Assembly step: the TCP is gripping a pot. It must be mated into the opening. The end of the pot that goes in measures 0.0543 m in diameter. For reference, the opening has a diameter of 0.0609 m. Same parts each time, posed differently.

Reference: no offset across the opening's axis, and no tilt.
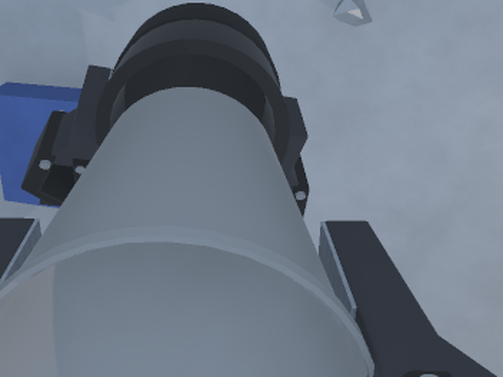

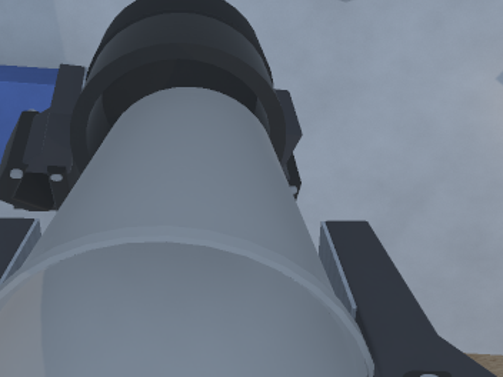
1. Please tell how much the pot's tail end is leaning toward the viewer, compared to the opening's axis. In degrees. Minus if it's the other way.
6

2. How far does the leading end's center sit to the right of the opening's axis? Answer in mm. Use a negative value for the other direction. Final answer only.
3.3
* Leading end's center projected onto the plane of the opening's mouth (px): (188, 151)

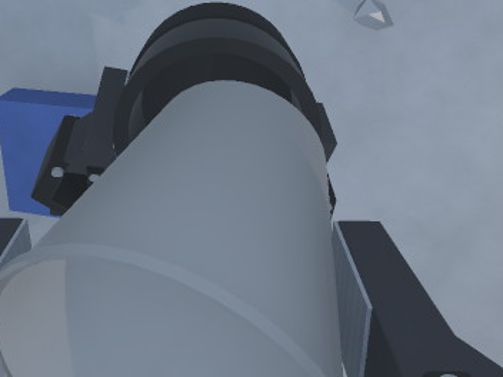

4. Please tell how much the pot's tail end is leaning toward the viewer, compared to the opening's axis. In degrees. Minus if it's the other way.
-6

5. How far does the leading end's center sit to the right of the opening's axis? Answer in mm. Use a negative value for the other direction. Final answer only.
5.9
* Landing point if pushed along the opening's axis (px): (233, 137)

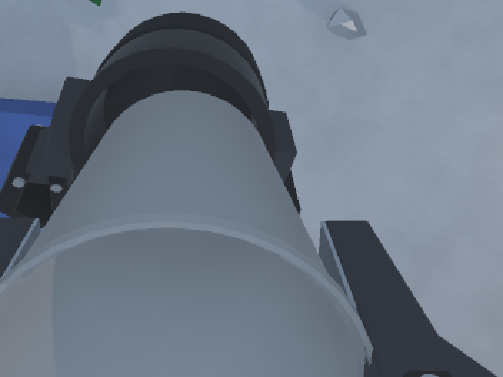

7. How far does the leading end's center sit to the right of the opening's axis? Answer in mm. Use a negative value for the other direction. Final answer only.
4.9
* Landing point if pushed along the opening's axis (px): (184, 152)

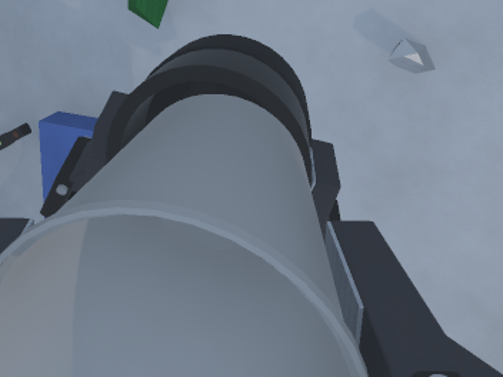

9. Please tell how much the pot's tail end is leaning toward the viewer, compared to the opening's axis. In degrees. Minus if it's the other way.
-2

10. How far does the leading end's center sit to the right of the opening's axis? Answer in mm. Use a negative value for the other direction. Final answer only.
5.3
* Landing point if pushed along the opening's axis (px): (222, 162)

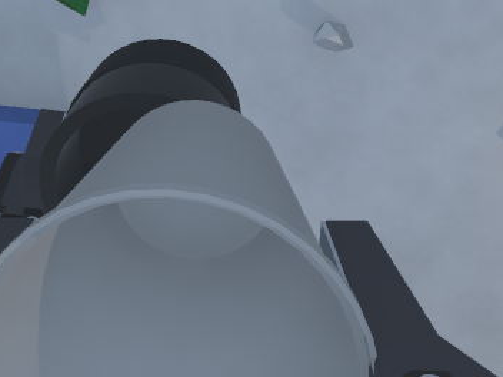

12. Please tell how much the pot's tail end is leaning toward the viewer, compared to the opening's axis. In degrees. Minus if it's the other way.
8

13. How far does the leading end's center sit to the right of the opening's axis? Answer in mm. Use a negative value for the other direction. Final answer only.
16.7
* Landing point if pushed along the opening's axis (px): (195, 169)

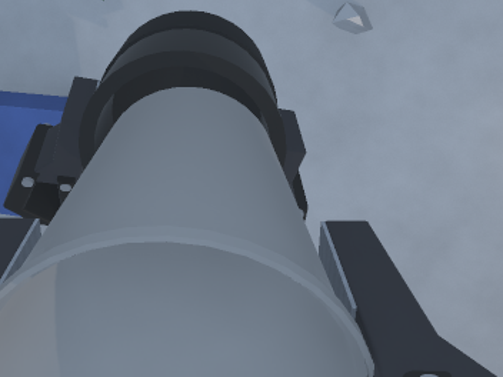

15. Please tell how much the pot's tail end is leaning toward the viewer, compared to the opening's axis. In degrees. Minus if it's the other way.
-1

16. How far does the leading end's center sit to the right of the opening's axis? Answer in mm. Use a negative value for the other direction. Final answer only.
2.9
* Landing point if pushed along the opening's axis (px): (190, 147)
